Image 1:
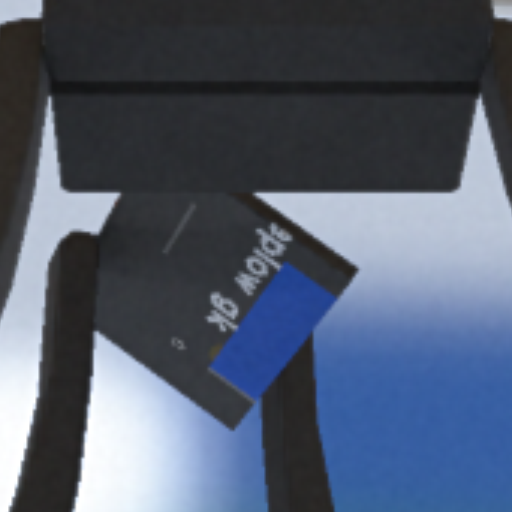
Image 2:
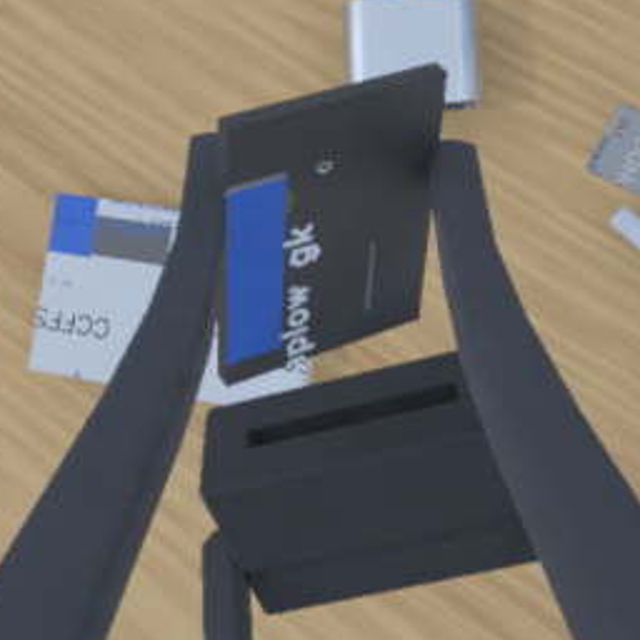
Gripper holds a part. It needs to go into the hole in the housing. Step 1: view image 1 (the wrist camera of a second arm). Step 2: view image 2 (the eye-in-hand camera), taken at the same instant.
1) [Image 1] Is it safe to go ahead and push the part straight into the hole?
No. Tilt the part's tail end 20.3° to the right, pivoting on its leading end. Twist it 29.8° clockwise, as seen from its tail end. Then push it straight in.

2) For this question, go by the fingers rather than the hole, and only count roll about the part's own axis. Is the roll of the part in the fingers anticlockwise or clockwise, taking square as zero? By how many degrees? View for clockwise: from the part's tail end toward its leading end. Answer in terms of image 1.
Anticlockwise, 29.8°

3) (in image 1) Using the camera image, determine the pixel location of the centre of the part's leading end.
(255, 202)

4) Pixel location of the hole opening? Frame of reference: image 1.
(258, 134)

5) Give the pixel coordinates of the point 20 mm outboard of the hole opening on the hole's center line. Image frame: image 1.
(253, 257)

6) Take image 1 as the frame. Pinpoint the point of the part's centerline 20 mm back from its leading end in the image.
(185, 307)

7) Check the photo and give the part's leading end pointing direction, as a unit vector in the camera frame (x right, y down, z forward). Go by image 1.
[0.35, -0.63, -0.70]

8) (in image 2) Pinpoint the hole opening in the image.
(349, 415)

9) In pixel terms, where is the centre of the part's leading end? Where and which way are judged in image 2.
(321, 347)

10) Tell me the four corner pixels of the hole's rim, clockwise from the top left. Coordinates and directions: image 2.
(246, 430), (456, 381), (459, 400), (245, 449)

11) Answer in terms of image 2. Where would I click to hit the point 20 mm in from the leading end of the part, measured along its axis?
(330, 196)

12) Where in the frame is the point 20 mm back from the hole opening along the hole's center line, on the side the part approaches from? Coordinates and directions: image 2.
(293, 284)

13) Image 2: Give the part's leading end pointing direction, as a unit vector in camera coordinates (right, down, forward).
[-0.02, 0.82, 0.57]

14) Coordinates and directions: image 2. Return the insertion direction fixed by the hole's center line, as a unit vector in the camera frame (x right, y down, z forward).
[0.33, 0.78, 0.53]

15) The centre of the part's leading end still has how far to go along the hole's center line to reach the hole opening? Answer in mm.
11 mm

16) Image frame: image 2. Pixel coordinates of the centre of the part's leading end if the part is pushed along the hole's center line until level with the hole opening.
(350, 415)

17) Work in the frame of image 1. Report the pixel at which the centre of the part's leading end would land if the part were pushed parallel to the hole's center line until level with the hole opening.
(258, 133)

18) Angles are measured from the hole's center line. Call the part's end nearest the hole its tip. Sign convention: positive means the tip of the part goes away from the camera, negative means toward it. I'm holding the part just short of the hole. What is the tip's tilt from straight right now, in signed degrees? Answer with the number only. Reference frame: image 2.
5.5

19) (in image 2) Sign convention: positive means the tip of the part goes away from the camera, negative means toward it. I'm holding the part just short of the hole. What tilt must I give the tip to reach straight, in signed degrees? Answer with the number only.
-5.5
